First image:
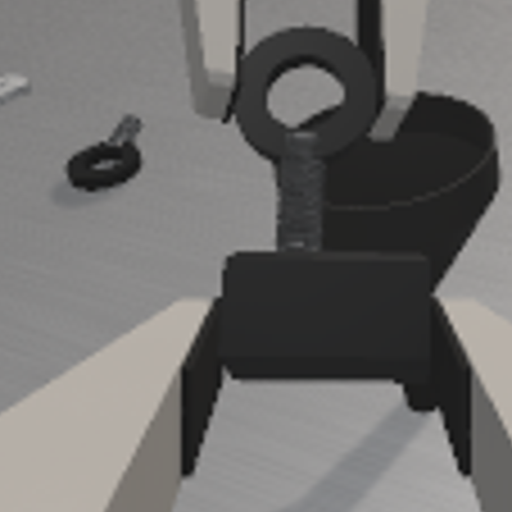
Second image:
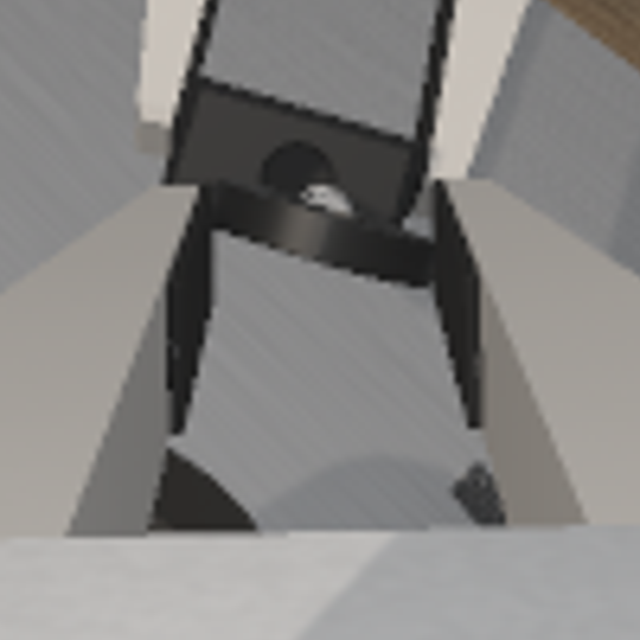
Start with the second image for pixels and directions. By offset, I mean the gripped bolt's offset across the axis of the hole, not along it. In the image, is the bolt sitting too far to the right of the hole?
Yes
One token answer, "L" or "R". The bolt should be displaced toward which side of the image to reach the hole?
L
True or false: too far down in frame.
True
